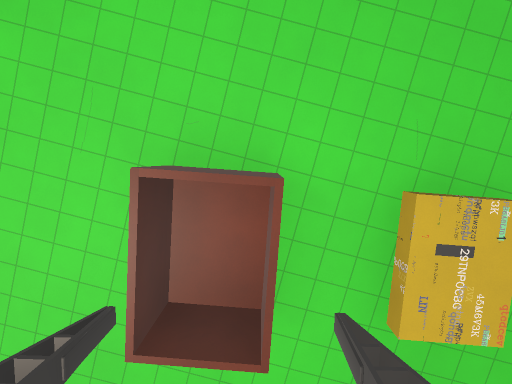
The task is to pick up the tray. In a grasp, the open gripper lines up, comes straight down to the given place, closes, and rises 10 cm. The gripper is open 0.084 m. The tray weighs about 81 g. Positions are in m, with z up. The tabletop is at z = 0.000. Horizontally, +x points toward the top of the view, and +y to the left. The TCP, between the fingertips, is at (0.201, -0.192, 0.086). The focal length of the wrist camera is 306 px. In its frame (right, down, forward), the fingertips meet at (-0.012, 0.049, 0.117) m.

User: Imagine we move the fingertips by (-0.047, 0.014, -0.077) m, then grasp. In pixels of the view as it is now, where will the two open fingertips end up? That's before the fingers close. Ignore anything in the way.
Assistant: (154, 324) and (282, 328)

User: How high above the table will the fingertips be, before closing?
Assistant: 0.009 m

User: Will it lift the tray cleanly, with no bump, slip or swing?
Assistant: No

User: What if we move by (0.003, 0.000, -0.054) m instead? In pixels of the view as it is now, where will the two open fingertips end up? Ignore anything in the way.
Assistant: (161, 261) and (311, 265)

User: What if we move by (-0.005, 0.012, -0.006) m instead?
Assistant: (94, 319) and (299, 325)

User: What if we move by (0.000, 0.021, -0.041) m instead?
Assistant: (113, 276) and (275, 280)
